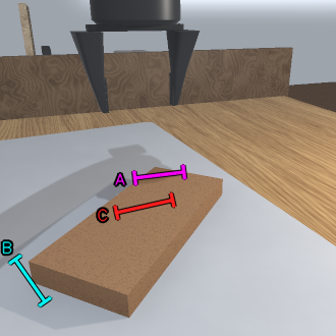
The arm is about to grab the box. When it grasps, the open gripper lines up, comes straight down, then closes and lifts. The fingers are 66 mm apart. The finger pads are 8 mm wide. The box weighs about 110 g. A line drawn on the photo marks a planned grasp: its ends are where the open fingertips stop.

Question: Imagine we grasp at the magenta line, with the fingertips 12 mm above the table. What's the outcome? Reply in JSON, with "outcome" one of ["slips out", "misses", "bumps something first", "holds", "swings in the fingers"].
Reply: {"outcome": "slips out"}
